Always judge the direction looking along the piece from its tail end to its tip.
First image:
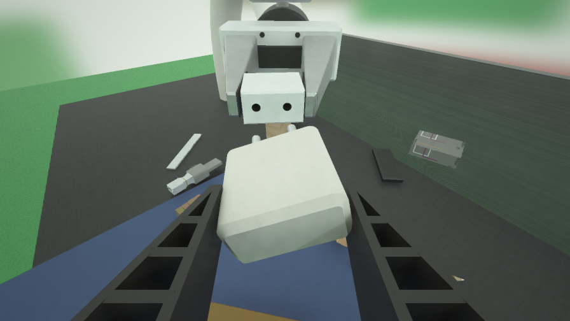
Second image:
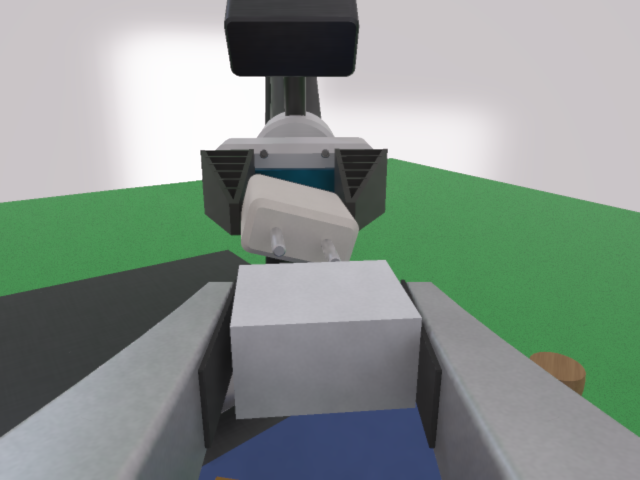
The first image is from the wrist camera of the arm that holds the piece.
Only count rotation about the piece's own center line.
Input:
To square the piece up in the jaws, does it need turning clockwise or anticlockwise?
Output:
clockwise

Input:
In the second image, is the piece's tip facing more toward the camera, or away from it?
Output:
toward
